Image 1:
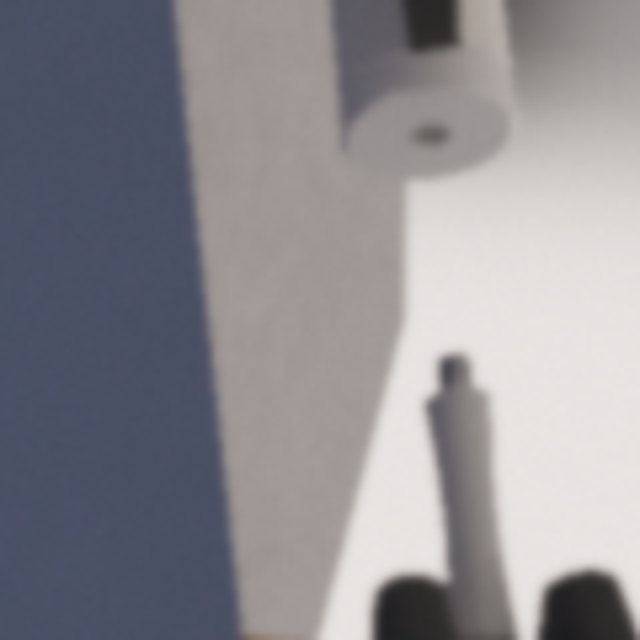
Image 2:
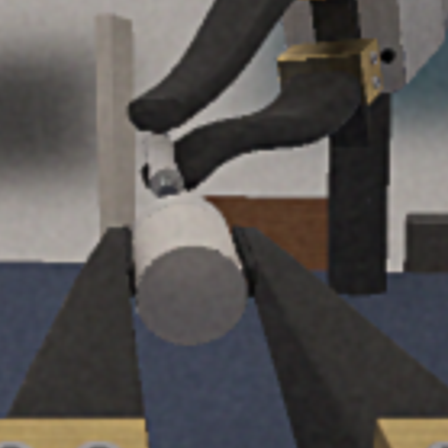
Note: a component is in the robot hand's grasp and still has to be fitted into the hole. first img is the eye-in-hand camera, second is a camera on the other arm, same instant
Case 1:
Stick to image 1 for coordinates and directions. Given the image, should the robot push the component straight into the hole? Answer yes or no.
Yes. It's lined up and straight, so slide it straight in.
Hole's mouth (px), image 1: [428, 137]
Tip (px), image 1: [453, 358]
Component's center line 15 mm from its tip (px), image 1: [468, 497]
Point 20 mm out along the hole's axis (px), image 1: [446, 304]
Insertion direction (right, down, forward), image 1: [-0.03, -0.92, 0.40]
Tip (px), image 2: [168, 191]
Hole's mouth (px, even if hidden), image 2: [178, 239]
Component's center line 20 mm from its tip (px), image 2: [161, 161]
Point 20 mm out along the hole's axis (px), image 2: [170, 201]
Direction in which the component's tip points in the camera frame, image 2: [0.00, 0.38, -0.92]
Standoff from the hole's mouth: 26.1 mm
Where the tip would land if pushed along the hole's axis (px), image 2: [179, 239]
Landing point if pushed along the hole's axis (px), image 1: [429, 136]
